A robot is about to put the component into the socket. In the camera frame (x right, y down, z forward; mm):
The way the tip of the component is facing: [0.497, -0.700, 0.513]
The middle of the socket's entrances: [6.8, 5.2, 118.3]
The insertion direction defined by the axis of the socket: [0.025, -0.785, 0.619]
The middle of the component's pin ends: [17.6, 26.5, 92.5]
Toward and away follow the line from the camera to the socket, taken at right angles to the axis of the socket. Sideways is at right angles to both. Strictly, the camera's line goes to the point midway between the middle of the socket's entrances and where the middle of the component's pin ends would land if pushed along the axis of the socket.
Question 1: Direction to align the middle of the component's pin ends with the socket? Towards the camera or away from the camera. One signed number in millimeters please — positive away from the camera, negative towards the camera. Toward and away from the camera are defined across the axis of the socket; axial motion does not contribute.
5.8
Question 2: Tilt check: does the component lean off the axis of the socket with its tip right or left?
Right
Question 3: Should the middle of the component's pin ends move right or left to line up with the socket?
Left
